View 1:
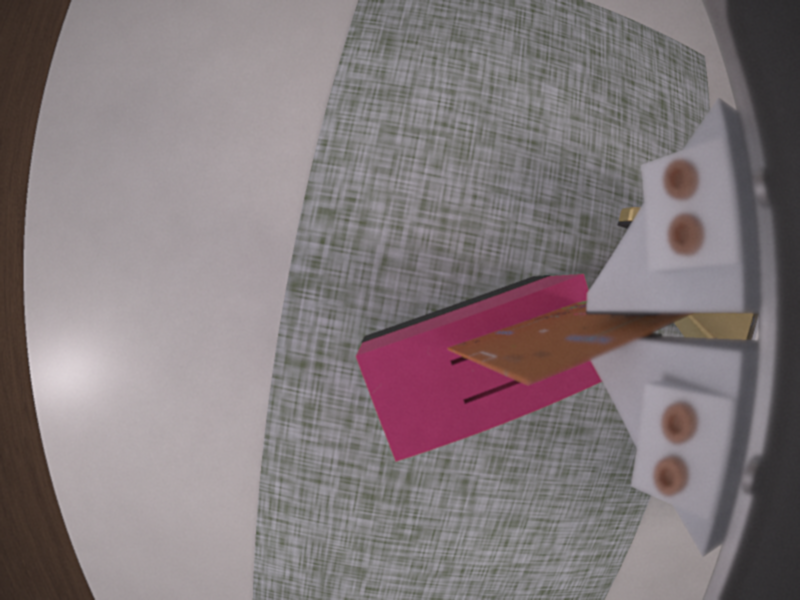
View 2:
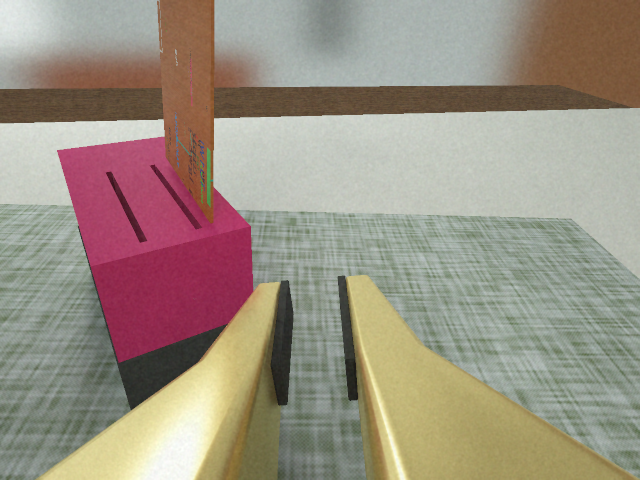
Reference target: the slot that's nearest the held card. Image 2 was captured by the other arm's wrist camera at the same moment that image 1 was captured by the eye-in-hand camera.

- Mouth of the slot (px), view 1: (519, 337)
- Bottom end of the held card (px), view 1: (516, 325)
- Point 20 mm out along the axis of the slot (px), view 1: (537, 344)
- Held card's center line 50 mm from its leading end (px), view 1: (574, 326)
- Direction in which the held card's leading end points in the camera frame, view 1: [-0.03, 0.06, 1.00]
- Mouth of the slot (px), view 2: (172, 192)
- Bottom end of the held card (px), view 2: (186, 186)
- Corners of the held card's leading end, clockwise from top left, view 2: (166, 159), (169, 159), (211, 221), (208, 221)
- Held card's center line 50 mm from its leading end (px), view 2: (181, 28)
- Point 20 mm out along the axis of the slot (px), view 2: (164, 135)
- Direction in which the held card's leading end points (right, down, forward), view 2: [-0.13, 0.85, 0.52]
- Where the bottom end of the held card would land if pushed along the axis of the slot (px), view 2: (186, 189)
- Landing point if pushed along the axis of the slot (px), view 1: (515, 325)
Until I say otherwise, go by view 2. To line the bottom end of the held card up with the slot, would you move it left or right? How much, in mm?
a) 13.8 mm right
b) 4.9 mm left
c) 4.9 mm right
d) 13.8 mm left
b
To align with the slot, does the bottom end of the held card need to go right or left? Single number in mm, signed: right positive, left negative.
-4.9
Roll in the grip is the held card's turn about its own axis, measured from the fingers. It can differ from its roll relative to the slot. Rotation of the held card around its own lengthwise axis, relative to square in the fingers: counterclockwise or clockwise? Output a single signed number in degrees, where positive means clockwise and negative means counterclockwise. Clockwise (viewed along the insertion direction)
-19
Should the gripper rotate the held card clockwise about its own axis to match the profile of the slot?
No
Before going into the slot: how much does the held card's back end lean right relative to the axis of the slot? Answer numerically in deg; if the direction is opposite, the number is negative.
+5
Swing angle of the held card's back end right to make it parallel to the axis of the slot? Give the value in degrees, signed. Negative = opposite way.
-5
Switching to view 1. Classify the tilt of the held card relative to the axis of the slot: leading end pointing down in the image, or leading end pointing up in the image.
Down
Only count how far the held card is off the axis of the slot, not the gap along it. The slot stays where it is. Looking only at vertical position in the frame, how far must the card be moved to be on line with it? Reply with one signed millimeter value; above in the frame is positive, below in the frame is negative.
-3.8 mm
